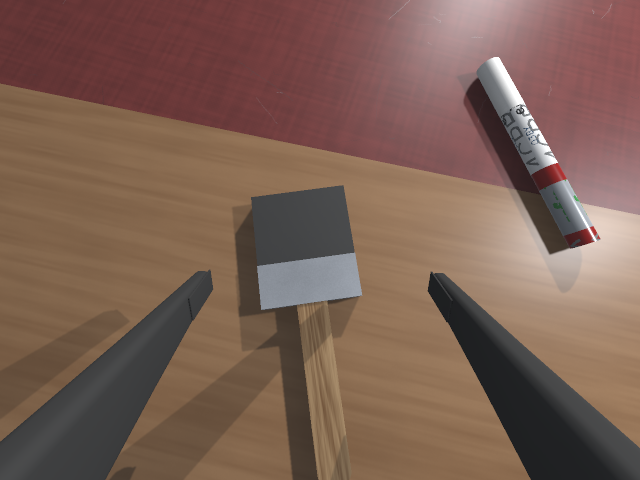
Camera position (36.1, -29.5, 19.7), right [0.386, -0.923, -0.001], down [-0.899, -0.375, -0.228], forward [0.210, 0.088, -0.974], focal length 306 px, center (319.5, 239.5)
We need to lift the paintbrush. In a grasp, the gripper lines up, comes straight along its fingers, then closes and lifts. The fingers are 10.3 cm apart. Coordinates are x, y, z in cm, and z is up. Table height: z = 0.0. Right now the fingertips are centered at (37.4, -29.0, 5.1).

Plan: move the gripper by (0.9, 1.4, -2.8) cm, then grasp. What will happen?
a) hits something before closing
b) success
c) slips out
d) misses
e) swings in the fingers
d

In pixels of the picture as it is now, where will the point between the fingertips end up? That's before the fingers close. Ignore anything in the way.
(304, 261)

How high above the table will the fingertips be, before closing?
2.2 cm

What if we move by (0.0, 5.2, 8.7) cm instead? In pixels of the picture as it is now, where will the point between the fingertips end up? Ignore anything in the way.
(97, 146)
